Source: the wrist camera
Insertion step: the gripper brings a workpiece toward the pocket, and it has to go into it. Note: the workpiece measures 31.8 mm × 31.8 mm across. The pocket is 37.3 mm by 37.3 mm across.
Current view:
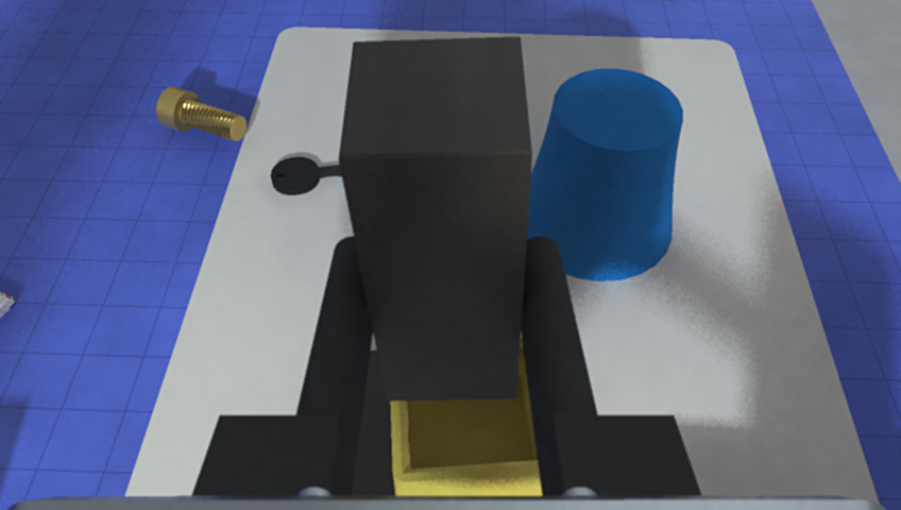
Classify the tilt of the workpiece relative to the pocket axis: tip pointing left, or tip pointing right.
Right
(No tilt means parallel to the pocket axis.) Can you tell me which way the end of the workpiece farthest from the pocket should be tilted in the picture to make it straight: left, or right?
Right
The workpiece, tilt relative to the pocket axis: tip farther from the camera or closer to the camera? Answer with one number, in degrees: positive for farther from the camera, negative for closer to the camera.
1.5
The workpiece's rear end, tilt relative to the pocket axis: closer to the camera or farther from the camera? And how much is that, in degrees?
1.5 degrees closer
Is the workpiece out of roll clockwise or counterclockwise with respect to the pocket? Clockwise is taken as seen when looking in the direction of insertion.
Clockwise
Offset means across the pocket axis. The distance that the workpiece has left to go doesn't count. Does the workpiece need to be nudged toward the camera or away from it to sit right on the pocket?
Away from it
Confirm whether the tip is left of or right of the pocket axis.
Left
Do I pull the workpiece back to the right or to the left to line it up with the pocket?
right
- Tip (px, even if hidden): (451,346)
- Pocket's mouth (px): (471,400)
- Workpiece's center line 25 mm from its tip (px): (447,288)
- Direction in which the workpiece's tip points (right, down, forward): [0.04, 0.63, 0.77]
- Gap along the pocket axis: 29.2 mm
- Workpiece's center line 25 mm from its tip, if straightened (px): (452,286)
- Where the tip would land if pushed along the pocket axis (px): (451,402)
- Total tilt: 2.6 degrees
